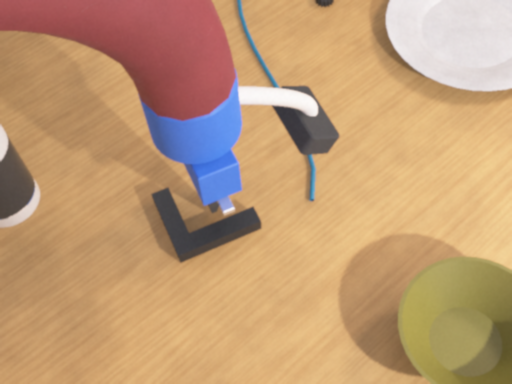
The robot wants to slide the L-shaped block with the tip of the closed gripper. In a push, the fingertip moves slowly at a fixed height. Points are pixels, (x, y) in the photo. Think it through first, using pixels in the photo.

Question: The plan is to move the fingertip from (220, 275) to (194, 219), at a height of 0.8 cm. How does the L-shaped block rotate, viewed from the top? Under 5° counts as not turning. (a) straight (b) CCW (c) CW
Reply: Center of mass: (198, 227)
The line of the push goes through the center of mass.
That leaves almost no lever to turn it.
Answer: a
